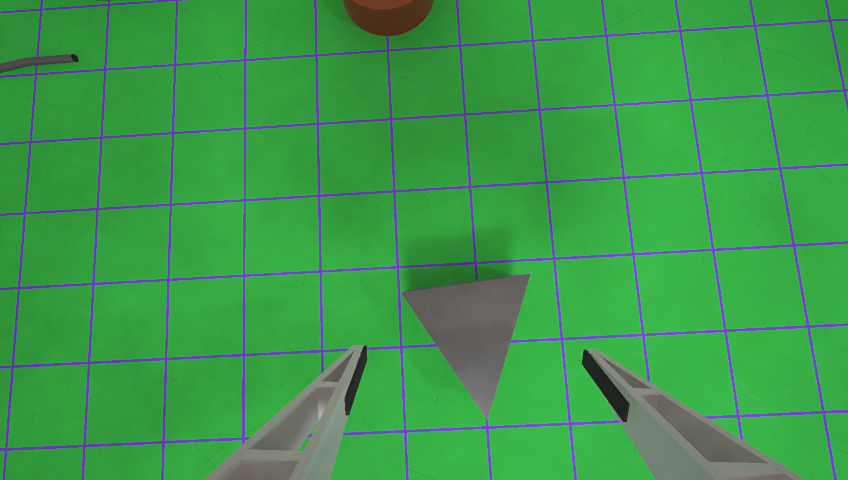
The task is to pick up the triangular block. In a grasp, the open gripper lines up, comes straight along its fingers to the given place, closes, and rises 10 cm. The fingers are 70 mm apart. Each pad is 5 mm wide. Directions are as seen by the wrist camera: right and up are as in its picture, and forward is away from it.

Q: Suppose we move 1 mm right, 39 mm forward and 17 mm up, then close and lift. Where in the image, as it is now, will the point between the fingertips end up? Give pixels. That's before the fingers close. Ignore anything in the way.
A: [462, 286]

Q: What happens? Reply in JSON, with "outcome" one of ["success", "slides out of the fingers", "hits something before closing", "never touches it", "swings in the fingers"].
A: {"outcome": "success"}

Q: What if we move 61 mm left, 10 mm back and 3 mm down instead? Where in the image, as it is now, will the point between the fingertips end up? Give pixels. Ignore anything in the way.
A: [273, 378]

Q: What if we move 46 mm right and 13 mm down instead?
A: [613, 394]

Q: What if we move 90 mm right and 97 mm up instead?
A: [750, 58]

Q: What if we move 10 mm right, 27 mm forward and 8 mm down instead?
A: [488, 352]
